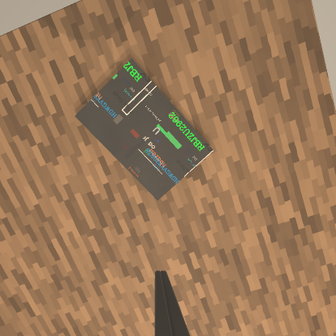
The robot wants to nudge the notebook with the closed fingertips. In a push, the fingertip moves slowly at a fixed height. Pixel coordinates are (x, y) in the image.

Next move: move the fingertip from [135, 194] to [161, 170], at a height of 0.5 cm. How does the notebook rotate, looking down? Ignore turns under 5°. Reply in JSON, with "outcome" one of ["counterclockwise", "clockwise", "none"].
{"outcome": "counterclockwise"}
